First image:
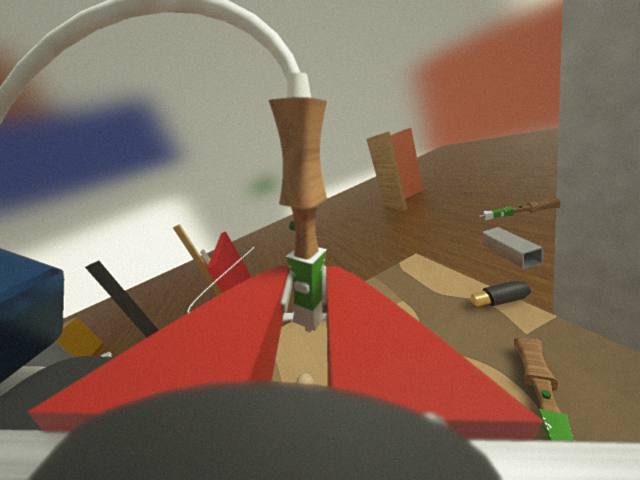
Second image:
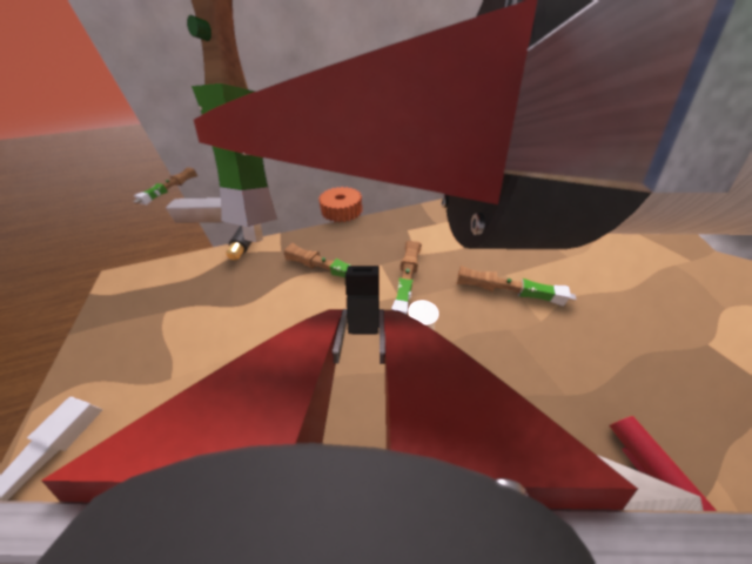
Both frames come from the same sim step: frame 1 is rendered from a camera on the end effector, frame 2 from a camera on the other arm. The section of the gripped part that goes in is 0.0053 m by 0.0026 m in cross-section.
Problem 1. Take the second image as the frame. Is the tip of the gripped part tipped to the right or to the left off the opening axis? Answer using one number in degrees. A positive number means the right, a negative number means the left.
-2
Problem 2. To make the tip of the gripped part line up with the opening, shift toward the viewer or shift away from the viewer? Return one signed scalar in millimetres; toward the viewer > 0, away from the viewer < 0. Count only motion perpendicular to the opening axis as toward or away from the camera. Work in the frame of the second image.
9.2
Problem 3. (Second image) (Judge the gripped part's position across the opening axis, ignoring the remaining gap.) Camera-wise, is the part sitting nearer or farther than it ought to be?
farther
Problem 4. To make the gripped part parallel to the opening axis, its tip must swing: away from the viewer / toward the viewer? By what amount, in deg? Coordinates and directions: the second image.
2° toward
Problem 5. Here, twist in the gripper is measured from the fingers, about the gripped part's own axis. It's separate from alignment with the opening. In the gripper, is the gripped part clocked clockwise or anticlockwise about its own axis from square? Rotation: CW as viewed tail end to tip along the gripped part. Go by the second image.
clockwise
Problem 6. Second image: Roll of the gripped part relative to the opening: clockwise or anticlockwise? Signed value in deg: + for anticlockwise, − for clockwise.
-27
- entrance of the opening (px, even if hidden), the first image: (305, 428)
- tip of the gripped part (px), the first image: (310, 327)
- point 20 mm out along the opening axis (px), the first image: (304, 389)
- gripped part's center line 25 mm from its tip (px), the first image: (308, 282)
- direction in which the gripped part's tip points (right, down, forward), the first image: [0.02, 0.90, 0.44]
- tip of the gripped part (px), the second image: (253, 240)
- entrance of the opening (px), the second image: (362, 269)
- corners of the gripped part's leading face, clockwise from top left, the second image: (244, 239), (251, 237), (263, 240), (256, 242)
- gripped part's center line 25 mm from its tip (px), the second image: (238, 151)
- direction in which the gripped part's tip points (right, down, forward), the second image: [-0.04, 0.89, 0.45]
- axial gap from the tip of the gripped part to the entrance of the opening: 9.8 mm
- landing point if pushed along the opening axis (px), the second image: (259, 268)
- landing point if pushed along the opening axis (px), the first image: (310, 343)
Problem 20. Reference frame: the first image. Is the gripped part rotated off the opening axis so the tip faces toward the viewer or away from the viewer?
away
